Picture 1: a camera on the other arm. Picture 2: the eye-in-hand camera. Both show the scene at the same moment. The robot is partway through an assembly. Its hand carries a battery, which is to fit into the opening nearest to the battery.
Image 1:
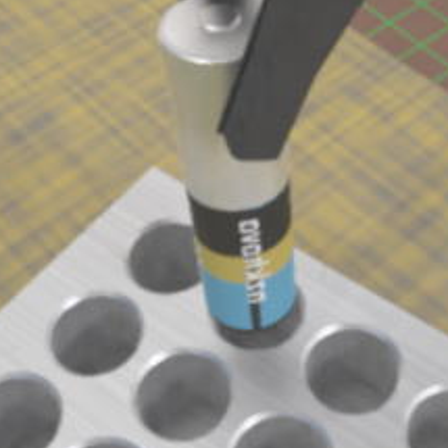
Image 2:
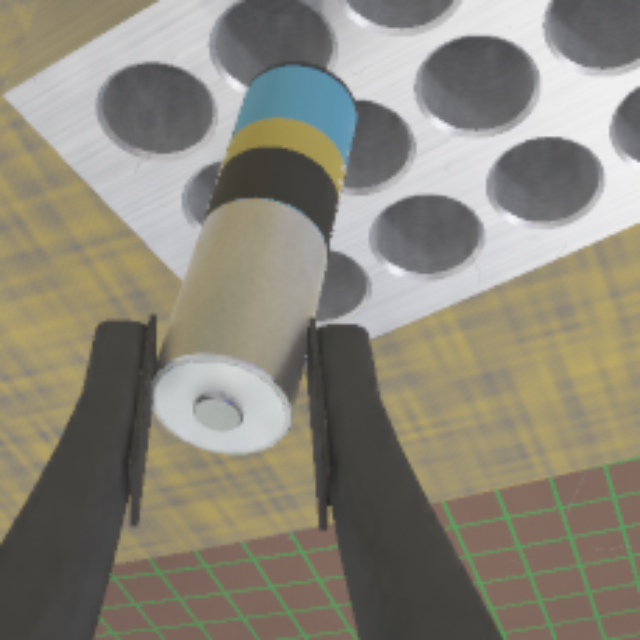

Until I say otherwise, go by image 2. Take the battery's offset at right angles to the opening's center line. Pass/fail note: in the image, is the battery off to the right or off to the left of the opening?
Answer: Off to the right

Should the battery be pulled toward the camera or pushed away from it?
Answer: pulled

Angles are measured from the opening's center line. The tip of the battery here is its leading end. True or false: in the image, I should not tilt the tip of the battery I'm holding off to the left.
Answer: False

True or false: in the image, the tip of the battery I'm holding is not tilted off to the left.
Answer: True

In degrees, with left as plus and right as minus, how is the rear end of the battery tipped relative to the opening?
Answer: +6°
